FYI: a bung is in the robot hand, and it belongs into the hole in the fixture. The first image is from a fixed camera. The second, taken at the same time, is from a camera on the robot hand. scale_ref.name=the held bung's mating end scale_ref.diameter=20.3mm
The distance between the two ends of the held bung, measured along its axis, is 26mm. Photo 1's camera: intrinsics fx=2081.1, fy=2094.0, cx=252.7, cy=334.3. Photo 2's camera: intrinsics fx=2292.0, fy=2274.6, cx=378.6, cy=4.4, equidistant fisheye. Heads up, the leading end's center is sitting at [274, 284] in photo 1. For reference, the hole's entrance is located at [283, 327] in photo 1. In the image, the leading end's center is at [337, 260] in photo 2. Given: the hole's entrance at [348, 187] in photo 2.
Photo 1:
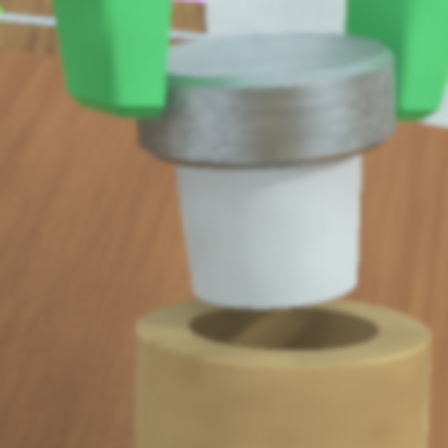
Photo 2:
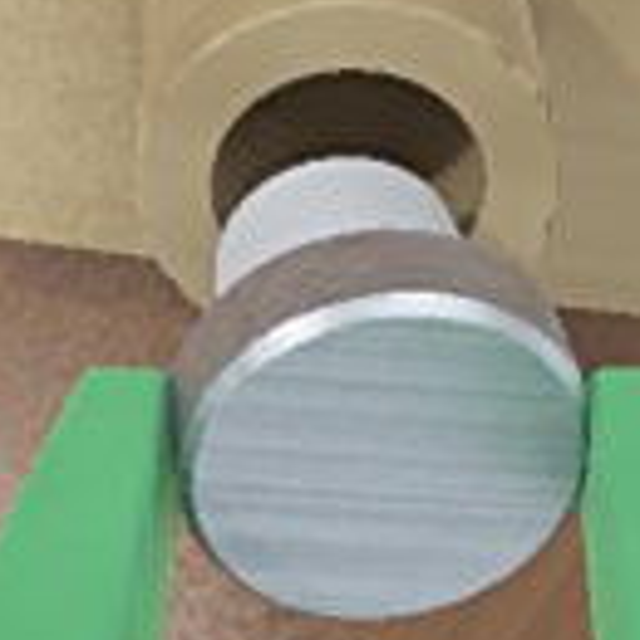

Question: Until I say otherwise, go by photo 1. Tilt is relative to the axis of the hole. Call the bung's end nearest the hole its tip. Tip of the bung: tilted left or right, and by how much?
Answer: Right by 4°
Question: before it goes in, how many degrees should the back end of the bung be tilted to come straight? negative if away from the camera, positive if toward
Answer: -4°
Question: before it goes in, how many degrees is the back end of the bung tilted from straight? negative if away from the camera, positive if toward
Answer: +4°
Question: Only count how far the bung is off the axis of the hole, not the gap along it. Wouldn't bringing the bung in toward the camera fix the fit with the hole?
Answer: Yes
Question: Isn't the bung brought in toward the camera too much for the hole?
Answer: No
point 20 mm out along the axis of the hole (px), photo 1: [288, 146]
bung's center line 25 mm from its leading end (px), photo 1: [262, 61]
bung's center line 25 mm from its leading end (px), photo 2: [388, 466]
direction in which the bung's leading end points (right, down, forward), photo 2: [-0.15, -0.46, 0.87]
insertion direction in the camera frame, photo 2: [-0.05, -0.49, 0.87]
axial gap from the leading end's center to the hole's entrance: 3.9 mm
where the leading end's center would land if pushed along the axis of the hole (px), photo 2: [335, 231]
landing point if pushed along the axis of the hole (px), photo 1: [273, 318]
